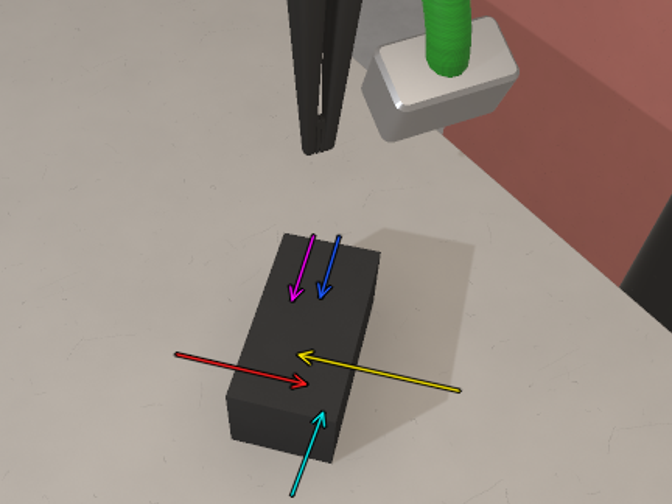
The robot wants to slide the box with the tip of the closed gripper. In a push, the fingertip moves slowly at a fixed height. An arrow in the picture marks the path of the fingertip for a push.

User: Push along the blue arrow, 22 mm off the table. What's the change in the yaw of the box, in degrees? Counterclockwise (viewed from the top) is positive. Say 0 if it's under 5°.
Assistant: 0
